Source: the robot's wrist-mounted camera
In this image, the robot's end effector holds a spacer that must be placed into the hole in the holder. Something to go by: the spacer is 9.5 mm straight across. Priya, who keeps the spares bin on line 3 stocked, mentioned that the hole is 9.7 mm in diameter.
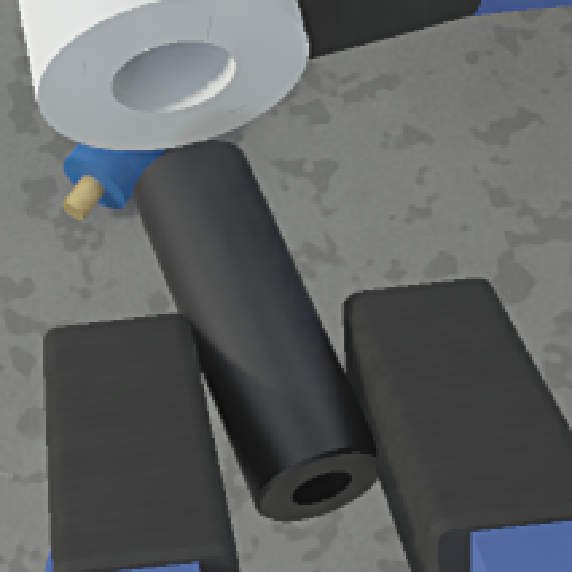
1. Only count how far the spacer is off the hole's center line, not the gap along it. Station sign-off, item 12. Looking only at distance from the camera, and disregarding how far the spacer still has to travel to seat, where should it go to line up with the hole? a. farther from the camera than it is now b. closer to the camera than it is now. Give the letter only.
b
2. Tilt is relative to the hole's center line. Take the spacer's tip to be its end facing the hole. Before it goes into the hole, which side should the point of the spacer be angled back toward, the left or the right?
It should be angled back toward the right.
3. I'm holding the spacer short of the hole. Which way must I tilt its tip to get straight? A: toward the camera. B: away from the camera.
A
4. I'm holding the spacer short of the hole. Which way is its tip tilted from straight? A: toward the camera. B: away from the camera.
B
